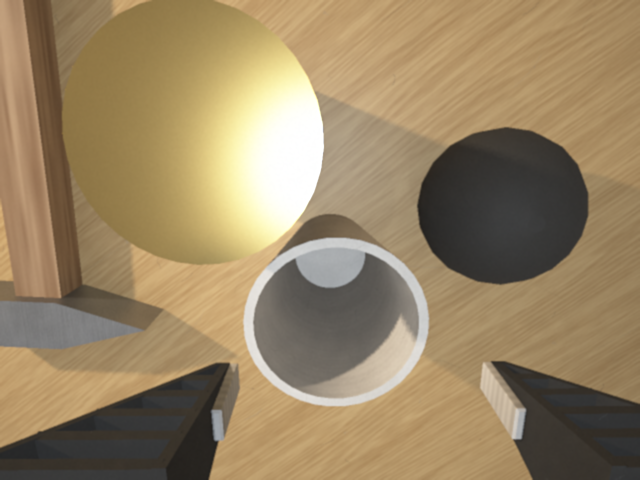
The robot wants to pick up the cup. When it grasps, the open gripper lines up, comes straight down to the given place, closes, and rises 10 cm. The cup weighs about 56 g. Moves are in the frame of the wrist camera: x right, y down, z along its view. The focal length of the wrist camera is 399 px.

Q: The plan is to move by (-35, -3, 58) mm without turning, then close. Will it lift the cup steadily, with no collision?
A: Yes.

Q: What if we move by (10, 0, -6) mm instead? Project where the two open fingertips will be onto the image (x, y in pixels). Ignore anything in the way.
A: (276, 383) and (532, 381)

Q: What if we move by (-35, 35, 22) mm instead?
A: (143, 463) and (341, 462)
